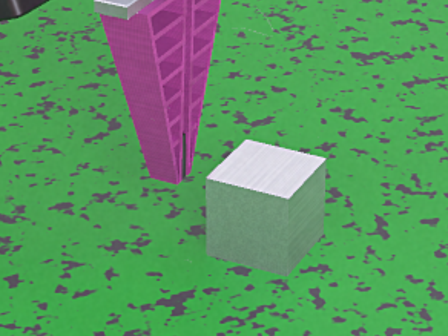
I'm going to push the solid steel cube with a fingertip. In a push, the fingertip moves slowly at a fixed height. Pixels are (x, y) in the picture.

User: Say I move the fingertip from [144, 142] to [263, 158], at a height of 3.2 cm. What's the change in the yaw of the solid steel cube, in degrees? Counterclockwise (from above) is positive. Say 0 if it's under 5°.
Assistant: -23
